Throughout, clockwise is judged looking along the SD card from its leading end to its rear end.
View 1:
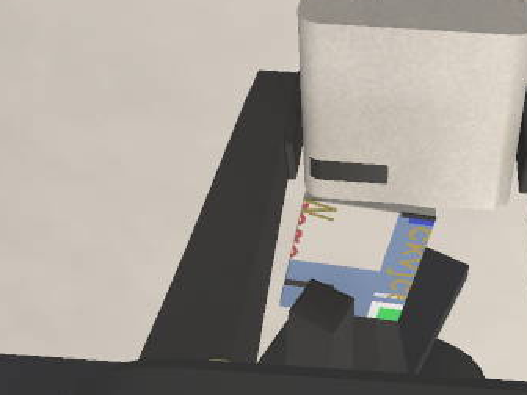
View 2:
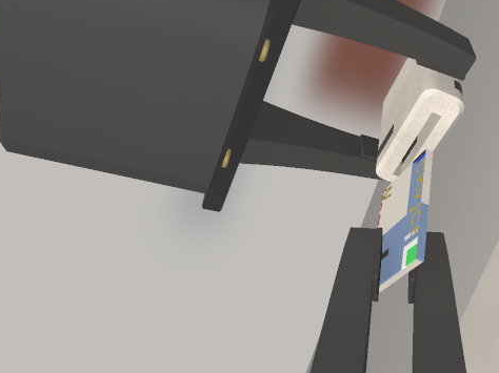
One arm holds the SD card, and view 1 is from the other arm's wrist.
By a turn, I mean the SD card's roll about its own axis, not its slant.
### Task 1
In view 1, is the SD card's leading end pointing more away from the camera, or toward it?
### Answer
toward
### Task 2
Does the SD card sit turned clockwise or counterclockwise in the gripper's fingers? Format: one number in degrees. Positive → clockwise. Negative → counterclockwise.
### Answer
-27
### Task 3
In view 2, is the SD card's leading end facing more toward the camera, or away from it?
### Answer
away
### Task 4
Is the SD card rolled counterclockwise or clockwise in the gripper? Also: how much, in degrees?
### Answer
counterclockwise, 27 degrees
